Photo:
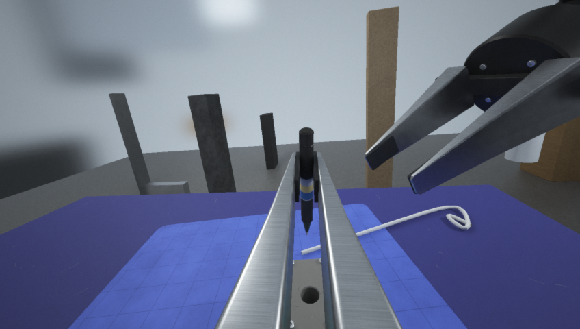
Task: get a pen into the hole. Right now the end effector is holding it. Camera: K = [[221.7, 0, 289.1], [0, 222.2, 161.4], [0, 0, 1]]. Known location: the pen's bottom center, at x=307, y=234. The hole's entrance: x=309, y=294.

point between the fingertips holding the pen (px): x=306, y=162
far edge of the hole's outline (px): x=309, y=286
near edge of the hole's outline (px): x=310, y=303
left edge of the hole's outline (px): x=300, y=295
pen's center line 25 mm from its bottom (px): x=306, y=215
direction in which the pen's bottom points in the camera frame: [0.05, 0.83, 0.56]
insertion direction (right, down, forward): [0.09, 0.95, 0.29]
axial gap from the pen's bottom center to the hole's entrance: 49 mm
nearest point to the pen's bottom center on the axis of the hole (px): x=305, y=247
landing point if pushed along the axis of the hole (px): x=310, y=279

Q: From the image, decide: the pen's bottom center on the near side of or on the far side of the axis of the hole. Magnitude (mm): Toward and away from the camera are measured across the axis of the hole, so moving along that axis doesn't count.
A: far side, 16 mm

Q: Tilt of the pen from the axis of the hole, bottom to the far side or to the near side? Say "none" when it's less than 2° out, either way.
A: far side

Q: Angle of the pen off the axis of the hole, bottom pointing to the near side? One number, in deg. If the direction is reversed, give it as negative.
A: -17

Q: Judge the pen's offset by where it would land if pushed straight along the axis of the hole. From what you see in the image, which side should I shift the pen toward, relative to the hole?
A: The left

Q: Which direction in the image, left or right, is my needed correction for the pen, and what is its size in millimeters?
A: Left, 2 mm
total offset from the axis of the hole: 16 mm
